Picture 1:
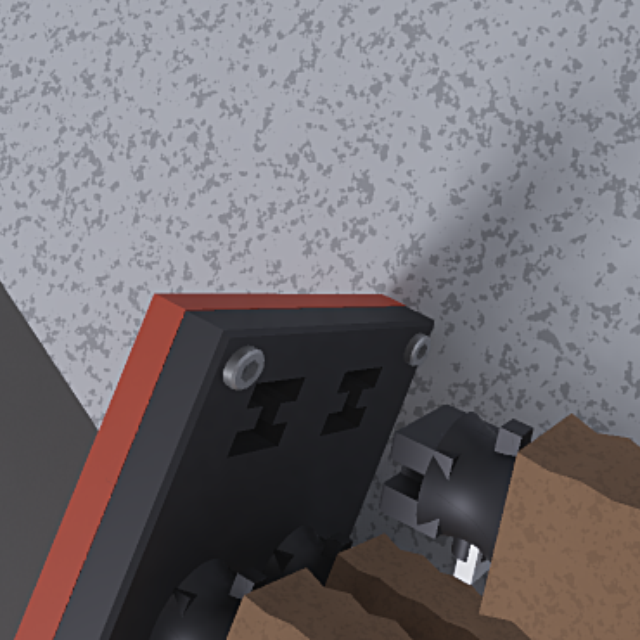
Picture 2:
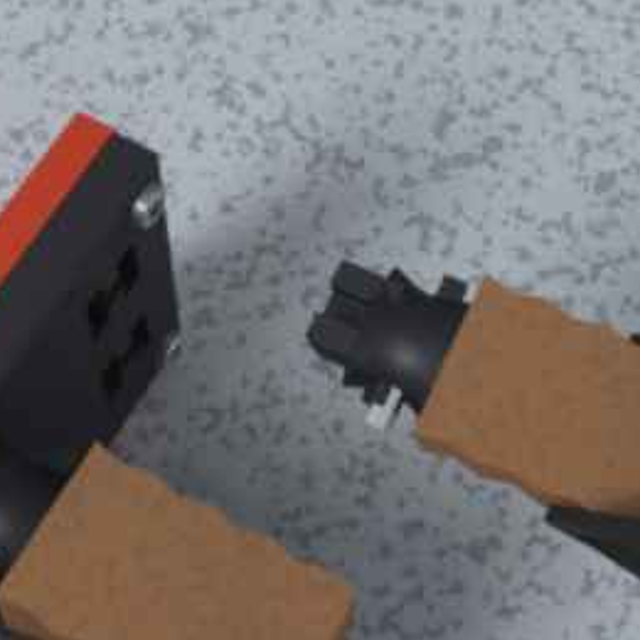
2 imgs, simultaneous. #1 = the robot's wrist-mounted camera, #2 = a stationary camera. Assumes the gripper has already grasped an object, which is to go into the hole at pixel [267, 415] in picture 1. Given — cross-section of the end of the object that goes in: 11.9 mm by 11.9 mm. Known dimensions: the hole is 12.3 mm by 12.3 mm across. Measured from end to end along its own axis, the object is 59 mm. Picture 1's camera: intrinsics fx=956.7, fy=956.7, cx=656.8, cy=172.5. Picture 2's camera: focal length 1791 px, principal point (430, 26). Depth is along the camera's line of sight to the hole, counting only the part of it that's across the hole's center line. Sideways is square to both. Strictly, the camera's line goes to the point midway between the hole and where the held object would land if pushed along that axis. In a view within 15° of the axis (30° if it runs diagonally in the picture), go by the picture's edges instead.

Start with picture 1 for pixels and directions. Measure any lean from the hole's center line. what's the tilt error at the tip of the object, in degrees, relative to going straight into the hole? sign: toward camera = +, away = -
-3.0°

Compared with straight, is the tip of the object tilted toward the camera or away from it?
The tip is tilted 3.0° away from the camera.

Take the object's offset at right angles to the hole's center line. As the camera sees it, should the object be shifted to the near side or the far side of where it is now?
the far side

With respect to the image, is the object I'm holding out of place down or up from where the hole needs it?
up

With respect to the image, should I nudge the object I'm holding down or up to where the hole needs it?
down

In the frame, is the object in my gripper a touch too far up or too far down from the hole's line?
up

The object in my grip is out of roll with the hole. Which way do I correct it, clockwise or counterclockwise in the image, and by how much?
Clockwise, by 13.9°.

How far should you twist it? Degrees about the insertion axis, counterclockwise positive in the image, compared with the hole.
-13.9

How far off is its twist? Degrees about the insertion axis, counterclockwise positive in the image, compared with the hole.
+13.9

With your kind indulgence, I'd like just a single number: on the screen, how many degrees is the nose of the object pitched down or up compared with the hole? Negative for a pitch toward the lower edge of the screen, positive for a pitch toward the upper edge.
-1.8°
